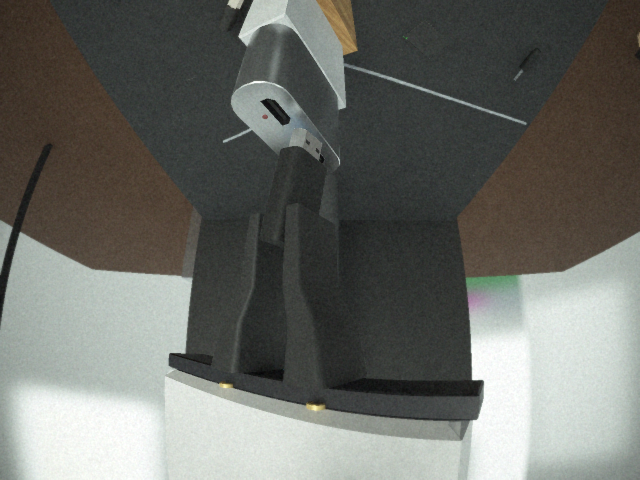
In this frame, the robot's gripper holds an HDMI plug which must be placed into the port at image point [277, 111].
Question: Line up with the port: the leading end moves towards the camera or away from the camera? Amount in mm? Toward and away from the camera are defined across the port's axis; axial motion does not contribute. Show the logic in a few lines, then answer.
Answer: Leading end at [309, 137], port at [277, 111]
Gap along the axis ≈ 3.7 mm
Pushed straight in, it lands at [310, 129]
Its miss has a component of 15.7 px away from the camera
Scale that way ≈ 1.88 px/mm
Offset = 15.7 / 1.88 = 8.4 mm
=> 8.4 mm towards
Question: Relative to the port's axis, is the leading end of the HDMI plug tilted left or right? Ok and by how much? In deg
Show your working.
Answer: Leading end at [309, 137]
20 mm back along its center line: [298, 188]
If it were straight, that would be at [308, 184]
The difference has a component of 8.8 px left
At about 3.02 px/mm, that's 8.8 / 3.02 = 2.9 mm
Its tail end leans asin(2.9 / 20) = 8° that way, so its leading end points right
=> 8° right
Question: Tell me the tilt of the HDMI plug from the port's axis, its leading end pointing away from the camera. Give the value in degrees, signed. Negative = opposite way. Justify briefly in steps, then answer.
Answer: If it were straight, the HDMI plug would be seen about 50° from end-on
It's seen about 60° from end-on
Its tail end leans 60 - 50 = 10° away from the camera, so its leading end points towards the camera
=> -10
